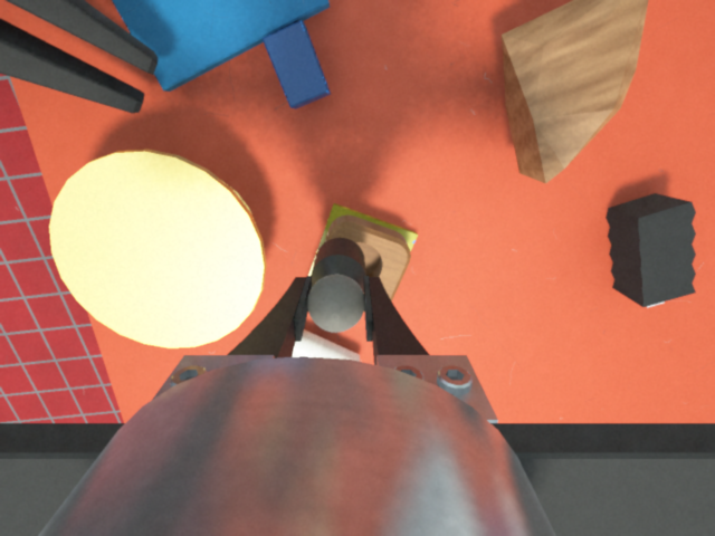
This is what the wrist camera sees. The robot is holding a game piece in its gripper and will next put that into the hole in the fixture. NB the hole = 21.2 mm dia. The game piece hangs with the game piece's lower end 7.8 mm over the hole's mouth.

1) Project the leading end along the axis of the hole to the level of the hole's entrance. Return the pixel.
[340, 254]

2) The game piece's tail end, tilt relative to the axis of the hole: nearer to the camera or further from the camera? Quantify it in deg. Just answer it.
0°

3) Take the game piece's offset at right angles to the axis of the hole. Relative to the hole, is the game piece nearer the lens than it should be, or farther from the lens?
Nearer

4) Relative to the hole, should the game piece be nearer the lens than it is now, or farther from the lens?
Farther

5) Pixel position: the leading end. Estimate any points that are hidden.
[340, 260]

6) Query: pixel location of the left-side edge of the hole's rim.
[334, 265]

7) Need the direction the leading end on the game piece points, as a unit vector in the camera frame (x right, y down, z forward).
[0.00, -0.36, 0.93]

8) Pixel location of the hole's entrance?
[358, 265]

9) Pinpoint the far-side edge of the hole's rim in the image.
[357, 287]

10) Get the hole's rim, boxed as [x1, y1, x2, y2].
[334, 242, 382, 287]

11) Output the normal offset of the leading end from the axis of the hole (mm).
9.2 mm
